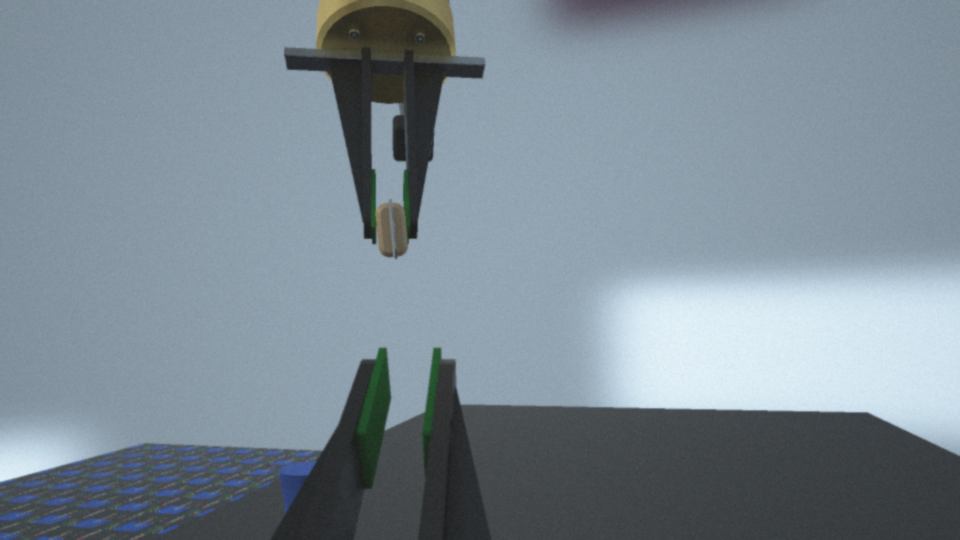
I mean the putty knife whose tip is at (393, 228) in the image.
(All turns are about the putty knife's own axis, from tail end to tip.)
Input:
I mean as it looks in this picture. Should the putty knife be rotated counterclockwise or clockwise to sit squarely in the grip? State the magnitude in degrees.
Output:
Clockwise, 4.8 degrees
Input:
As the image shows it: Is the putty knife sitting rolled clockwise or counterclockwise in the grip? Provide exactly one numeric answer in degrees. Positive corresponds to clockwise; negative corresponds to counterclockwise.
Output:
-4.8
